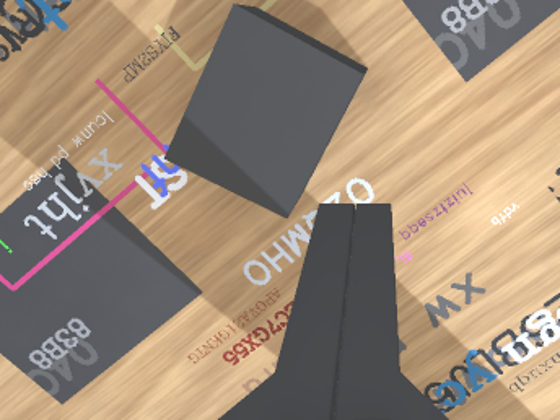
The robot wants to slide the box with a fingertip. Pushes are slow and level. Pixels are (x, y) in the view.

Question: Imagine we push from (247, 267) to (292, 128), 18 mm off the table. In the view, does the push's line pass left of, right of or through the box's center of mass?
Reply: Right of it

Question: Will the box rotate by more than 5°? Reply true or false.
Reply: true
